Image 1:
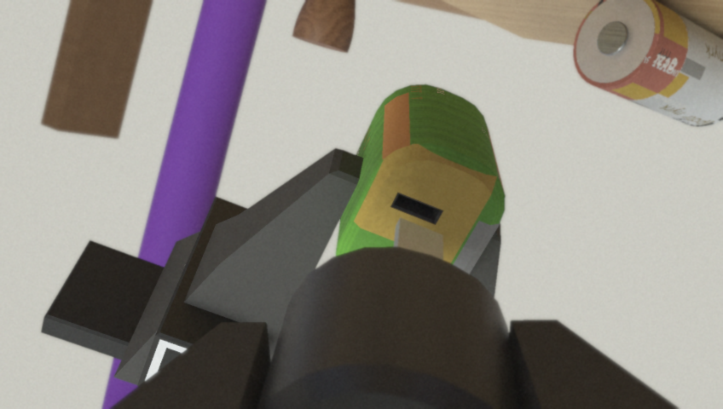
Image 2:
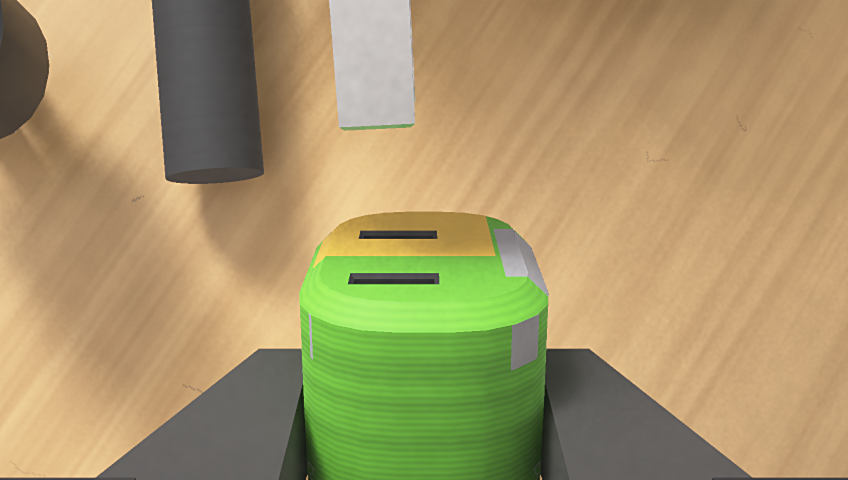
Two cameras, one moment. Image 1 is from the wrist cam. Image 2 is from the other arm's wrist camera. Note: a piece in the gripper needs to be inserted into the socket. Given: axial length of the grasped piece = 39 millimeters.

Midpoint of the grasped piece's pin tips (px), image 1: (400, 265)
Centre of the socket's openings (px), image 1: (399, 241)
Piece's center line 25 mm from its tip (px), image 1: (390, 387)
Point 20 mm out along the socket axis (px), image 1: (399, 321)
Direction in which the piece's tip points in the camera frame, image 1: [0.09, -0.47, 0.88]
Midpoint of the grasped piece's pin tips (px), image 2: (380, 116)
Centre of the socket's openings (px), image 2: (396, 255)
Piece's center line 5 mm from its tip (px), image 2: (377, 60)
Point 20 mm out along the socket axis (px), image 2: (394, 29)
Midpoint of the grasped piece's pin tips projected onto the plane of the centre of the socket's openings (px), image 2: (382, 244)
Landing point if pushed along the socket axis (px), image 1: (400, 221)
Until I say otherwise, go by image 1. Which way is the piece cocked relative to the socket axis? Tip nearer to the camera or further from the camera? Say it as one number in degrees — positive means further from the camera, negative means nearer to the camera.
+1
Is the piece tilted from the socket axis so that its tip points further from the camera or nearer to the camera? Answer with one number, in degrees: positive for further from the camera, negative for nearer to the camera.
+1
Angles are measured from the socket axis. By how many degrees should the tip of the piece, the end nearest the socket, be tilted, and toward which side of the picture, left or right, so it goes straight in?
2° to the left
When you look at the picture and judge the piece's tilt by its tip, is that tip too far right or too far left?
The tip is too far right.
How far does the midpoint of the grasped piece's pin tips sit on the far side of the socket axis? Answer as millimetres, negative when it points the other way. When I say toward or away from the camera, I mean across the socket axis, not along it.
-4
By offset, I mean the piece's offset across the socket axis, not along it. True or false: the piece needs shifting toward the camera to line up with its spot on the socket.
False
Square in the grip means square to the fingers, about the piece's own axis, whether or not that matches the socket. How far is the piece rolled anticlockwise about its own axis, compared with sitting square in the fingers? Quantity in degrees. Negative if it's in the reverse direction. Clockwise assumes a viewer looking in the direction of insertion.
-24
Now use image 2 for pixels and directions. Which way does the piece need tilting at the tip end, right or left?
Left
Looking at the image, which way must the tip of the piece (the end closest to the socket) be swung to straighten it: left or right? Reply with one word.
left
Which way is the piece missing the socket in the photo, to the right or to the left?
It's missing it to the left.
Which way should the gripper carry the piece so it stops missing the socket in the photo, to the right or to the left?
It should carry it to the right.
